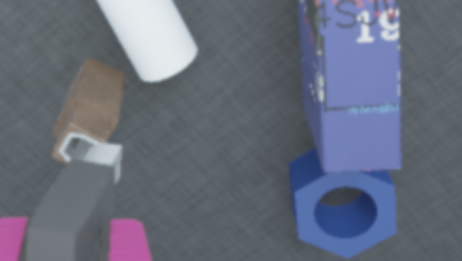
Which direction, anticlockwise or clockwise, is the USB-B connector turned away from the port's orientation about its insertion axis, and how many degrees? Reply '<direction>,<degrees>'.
anticlockwise,26
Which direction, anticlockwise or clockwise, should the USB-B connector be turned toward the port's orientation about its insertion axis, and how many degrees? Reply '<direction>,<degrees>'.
clockwise,26
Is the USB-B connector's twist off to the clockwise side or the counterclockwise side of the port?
counterclockwise
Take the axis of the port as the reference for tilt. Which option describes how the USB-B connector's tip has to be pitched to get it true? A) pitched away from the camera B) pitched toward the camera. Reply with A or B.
B
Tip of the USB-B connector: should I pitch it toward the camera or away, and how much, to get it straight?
Toward, 5°
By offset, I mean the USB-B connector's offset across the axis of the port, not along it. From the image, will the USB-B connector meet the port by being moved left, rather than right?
Yes
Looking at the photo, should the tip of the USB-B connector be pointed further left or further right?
It should be pointed further left.
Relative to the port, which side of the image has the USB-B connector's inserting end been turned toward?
Right
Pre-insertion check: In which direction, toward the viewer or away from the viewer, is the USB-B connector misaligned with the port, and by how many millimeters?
Toward the viewer, 19.7 mm
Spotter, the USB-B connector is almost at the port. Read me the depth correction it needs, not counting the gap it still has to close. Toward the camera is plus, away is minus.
-19.7 mm
